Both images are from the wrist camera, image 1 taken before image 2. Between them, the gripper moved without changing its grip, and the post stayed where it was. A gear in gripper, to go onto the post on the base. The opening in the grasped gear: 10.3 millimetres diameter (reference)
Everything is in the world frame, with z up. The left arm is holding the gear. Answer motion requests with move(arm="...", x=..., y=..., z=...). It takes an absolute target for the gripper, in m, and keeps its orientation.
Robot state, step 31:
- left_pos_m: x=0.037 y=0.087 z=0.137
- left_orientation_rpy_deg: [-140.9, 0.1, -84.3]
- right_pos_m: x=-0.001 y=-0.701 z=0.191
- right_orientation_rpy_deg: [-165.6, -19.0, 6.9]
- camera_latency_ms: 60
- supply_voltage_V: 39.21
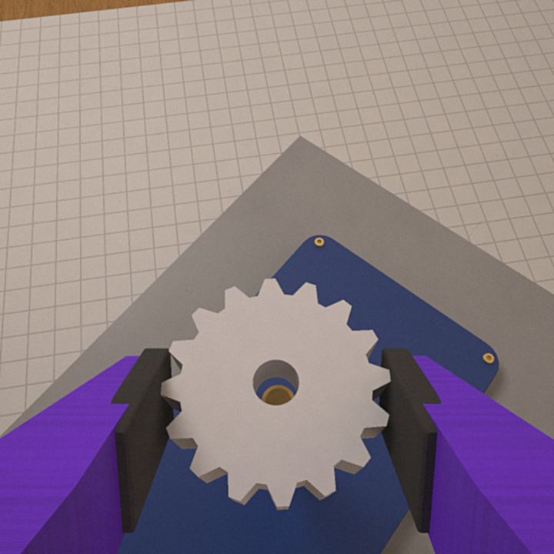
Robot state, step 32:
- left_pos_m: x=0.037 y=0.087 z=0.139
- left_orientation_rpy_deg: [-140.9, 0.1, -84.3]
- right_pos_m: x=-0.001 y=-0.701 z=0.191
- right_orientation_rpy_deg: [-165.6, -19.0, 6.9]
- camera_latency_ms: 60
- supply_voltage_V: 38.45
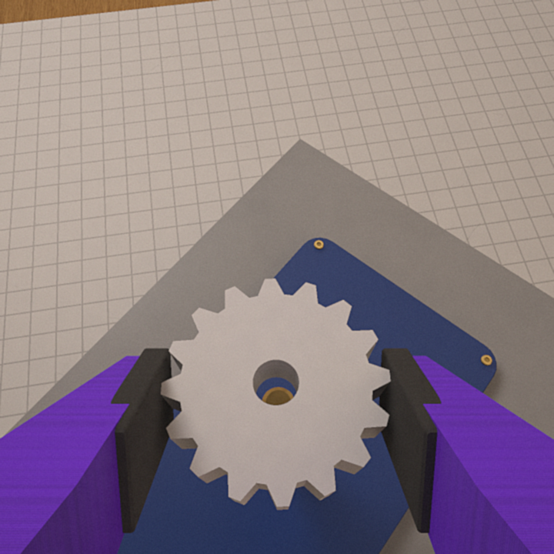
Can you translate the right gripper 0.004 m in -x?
move(arm="right", x=-0.005, y=-0.701, z=0.191)
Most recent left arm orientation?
[-140.9, 0.1, -84.3]
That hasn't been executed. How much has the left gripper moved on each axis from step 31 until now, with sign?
x=0.000 y=0.000 z=0.002
